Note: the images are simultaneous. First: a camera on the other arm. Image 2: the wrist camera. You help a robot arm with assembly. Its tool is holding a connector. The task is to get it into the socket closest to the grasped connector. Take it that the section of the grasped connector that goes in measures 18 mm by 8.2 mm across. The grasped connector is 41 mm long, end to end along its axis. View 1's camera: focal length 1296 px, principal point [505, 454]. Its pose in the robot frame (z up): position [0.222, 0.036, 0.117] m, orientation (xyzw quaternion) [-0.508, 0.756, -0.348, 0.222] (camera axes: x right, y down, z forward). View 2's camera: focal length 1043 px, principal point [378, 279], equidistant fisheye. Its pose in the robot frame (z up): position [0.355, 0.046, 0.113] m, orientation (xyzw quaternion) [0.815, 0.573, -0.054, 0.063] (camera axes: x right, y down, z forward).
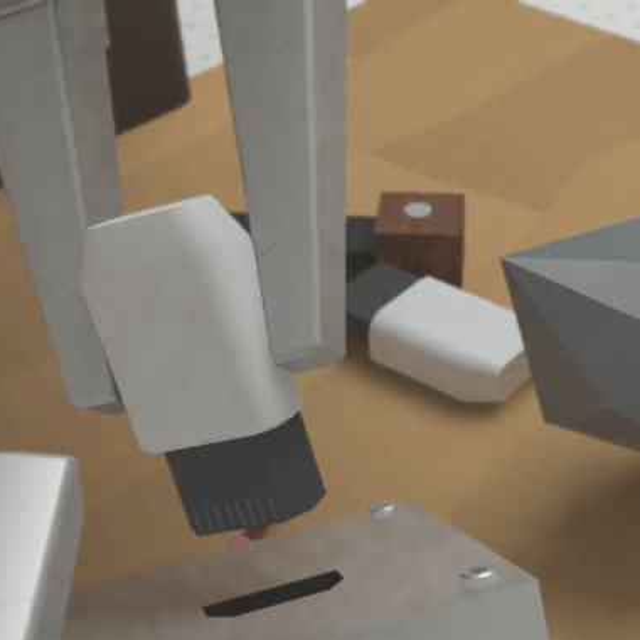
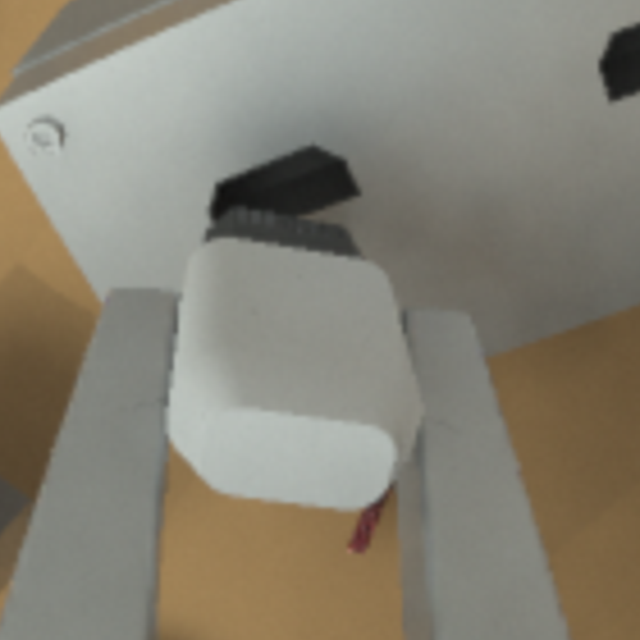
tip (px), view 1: [253, 517]
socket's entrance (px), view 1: [275, 595]
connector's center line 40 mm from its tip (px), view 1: [151, 218]
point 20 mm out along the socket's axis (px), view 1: [241, 448]
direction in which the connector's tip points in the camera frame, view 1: [0.25, 0.92, 0.30]
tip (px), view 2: [283, 248]
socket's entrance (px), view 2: [278, 192]
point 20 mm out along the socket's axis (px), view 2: [269, 279]
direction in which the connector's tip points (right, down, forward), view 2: [-0.11, -0.43, 0.89]
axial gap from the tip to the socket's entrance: 10.4 mm
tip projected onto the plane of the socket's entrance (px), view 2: [286, 206]
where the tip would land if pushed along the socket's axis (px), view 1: [271, 592]
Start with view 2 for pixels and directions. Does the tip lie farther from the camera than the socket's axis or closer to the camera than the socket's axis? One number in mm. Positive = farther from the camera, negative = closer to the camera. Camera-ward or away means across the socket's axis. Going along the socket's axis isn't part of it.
1.7
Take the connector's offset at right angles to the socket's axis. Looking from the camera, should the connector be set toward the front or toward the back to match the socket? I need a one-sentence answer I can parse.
It should be set toward the front.
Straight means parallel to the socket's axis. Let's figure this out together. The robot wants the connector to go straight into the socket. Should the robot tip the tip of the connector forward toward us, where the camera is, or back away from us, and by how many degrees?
Forward toward us, 6 degrees.
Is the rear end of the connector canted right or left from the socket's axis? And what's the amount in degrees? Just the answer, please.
right, 3 degrees
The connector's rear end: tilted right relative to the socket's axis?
yes
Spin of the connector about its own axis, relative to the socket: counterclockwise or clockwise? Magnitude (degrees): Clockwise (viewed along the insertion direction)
clockwise, 35 degrees
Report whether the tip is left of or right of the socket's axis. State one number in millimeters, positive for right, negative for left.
1.2
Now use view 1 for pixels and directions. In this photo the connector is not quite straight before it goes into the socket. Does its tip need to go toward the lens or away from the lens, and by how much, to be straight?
Toward the lens, 4°
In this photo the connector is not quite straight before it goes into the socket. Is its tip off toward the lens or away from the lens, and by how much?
Away from the lens, 4°
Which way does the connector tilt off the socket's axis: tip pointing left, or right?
right
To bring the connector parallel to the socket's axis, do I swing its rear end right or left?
right
